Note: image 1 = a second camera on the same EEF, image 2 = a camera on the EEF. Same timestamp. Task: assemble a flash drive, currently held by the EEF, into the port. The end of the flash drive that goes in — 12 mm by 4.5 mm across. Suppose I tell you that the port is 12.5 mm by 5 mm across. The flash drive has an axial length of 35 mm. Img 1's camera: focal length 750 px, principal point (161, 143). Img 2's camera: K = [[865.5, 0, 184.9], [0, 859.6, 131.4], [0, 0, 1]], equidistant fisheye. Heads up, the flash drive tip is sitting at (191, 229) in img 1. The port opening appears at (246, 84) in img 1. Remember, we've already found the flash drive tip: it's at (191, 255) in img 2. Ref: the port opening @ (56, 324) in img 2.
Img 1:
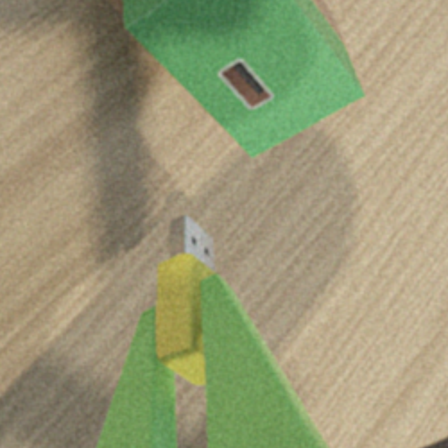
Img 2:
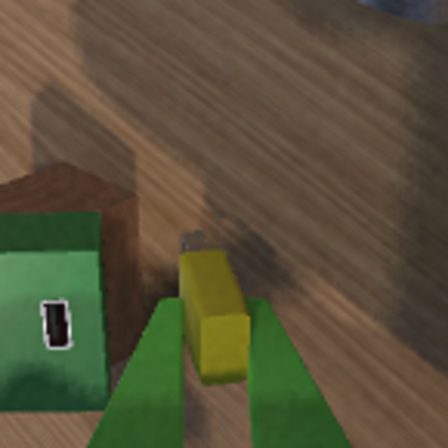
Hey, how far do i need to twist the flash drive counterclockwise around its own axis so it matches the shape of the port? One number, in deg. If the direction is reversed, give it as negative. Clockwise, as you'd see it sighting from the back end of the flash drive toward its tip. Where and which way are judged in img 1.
1
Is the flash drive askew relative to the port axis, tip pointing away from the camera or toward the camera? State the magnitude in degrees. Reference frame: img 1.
3 degrees toward
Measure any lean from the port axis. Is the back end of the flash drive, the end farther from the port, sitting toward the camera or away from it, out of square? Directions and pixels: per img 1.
Away from it
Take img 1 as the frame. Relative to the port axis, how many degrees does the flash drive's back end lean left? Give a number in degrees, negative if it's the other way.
5
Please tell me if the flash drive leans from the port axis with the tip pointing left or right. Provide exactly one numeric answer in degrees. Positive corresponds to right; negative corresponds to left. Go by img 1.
5
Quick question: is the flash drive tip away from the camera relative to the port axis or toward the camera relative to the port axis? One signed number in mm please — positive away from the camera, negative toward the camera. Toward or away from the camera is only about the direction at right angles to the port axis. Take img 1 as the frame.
34
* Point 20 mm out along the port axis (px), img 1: (261, 150)
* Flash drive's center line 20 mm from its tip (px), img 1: (193, 304)
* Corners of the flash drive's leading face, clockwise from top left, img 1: (169, 220), (185, 213), (214, 238), (198, 244)
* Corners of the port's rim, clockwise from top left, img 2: (43, 302), (65, 301), (69, 345), (48, 346)
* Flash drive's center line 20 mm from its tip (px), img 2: (209, 306)
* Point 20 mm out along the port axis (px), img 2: (50, 377)
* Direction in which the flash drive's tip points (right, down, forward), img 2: [-0.16, -0.36, 0.92]
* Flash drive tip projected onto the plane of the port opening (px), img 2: (189, 236)
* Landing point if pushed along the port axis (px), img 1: (188, 203)
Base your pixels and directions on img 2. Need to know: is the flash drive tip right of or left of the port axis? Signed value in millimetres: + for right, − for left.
29
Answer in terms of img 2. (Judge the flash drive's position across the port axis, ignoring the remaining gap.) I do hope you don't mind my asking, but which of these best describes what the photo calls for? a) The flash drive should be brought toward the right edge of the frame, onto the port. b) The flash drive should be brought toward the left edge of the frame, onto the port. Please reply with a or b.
b
